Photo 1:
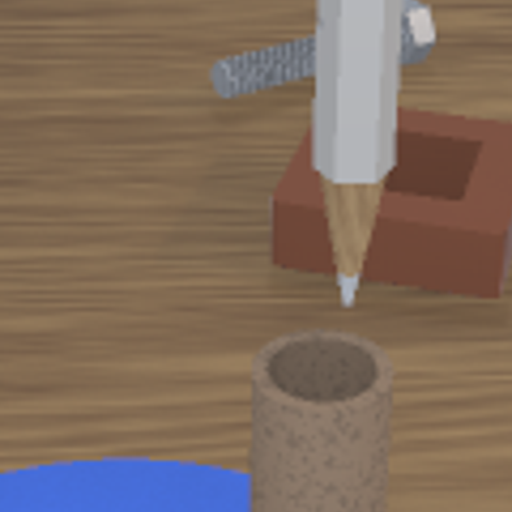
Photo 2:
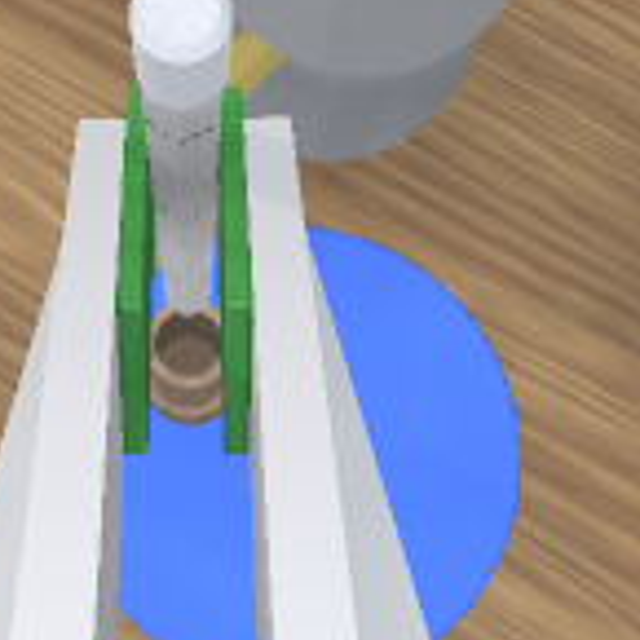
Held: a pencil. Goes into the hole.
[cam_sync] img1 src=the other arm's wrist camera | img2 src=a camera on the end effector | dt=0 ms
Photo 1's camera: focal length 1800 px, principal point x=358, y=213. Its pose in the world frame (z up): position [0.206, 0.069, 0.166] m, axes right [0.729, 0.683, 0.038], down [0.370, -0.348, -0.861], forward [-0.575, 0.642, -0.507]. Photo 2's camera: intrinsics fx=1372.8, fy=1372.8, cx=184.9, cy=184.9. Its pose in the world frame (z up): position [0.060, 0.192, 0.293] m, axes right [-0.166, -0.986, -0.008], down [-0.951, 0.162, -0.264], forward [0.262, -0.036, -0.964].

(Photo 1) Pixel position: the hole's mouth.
x=322, y=369
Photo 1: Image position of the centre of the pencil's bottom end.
x=347, y=303
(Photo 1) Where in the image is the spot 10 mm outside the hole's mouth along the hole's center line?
x=325, y=292
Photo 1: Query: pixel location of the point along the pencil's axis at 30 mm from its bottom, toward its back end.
x=358, y=42
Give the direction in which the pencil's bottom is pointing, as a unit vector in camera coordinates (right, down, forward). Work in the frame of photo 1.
[-0.04, 0.86, 0.51]
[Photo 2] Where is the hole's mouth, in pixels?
x=188, y=343
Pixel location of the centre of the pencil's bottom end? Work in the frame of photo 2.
x=189, y=309
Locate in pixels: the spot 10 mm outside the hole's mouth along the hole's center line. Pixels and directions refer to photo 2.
x=188, y=334
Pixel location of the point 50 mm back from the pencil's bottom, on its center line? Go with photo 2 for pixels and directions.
x=187, y=244
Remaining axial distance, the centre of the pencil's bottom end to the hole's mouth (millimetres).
11 mm
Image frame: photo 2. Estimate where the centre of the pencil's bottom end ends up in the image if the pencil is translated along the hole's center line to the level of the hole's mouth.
x=189, y=320
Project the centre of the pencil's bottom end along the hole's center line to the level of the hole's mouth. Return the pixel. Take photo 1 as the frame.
x=344, y=388
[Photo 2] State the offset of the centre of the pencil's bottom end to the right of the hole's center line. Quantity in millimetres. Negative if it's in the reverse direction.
0
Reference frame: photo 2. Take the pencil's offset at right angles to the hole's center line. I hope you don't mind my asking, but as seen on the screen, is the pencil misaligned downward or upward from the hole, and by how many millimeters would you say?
Upward, 4 mm
